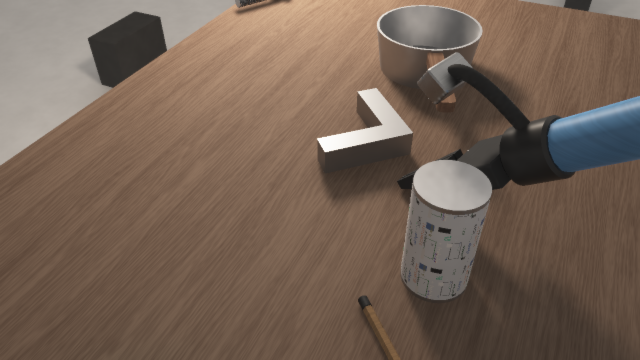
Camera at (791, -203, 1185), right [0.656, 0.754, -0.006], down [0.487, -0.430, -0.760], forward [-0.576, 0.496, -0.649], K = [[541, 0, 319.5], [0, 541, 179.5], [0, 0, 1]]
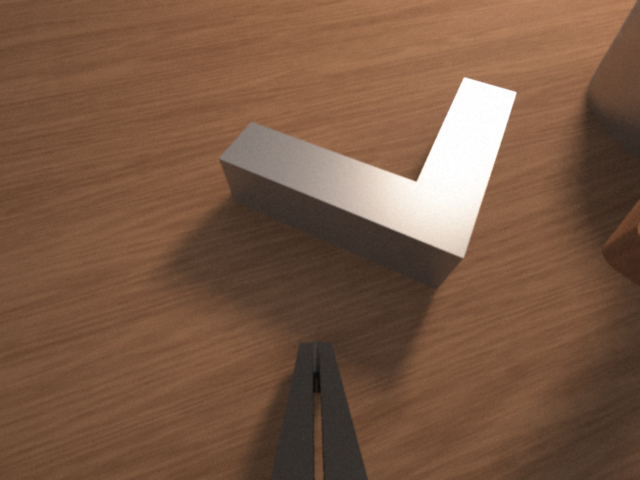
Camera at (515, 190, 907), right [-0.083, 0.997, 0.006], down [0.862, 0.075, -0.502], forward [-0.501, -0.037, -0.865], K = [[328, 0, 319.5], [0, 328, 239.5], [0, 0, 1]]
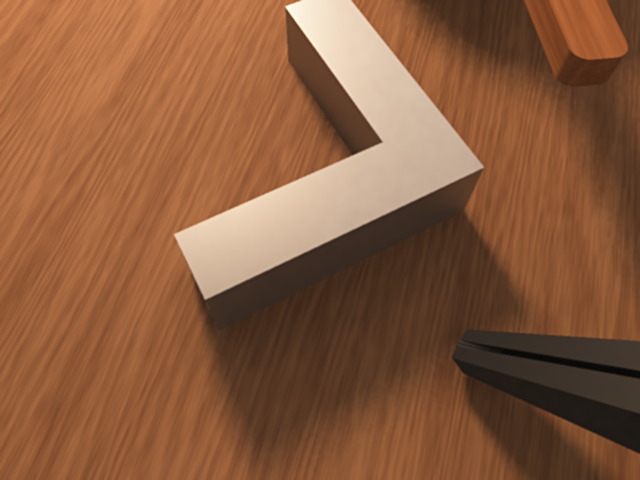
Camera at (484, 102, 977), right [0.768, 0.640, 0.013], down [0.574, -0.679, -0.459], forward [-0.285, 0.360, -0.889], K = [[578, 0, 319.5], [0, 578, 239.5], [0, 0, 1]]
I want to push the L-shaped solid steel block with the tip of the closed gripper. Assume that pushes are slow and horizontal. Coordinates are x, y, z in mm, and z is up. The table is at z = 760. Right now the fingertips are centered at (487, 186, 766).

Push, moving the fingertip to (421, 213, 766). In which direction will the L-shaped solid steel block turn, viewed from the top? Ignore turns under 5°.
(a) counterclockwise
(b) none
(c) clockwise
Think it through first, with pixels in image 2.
The push goes from (315, 350) to (378, 222).
In image 2, it goes mostly up.
The center of mass is at (393, 182). Projected to the push's height, it's at (389, 195).
The push's line passes through the center of mass.
Pushing up, through the center of mass, slides it with almost no turn.
Answer: b
